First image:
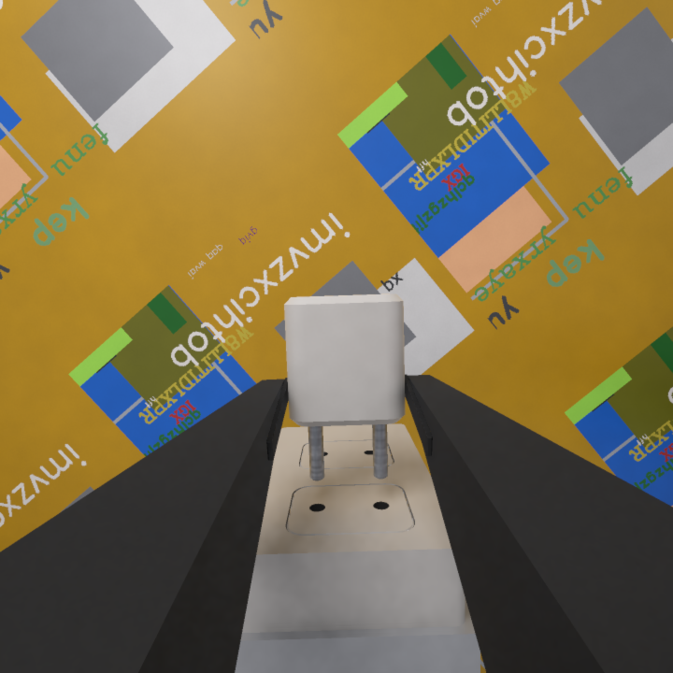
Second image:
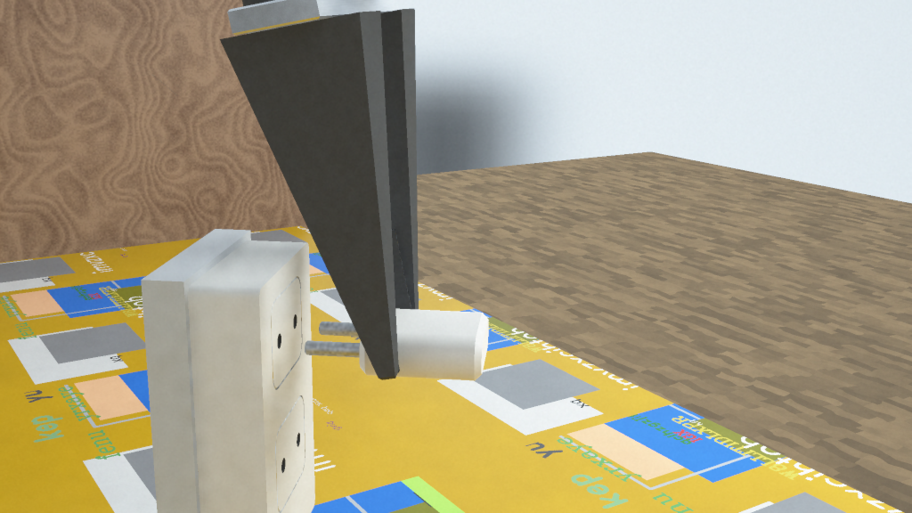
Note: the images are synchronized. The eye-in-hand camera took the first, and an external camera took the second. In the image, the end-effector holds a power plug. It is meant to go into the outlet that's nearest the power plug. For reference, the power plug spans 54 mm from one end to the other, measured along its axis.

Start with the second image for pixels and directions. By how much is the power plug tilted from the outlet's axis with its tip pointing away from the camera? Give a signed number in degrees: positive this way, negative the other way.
0

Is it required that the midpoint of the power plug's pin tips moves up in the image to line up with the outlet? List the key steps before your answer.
Tip at (313, 337), outlet at (287, 331)
Gap along the axis ≈ 8.3 mm
Pushed straight in, it lands at (287, 336)
Its miss has a component of 5.3 px down in the image
Scale that way ≈ 3.18 px/mm
Offset = 5.3 / 3.18 = 1.7 mm
Final answer: yes
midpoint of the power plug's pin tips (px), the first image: (349, 477)
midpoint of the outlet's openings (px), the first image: (349, 506)
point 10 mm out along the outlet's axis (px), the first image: (348, 474)
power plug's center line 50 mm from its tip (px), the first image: (343, 310)
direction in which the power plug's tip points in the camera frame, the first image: [0.03, 0.99, 0.10]
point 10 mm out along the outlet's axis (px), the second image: (318, 332)
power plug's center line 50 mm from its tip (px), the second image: (471, 345)
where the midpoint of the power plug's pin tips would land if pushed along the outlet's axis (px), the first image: (349, 503)
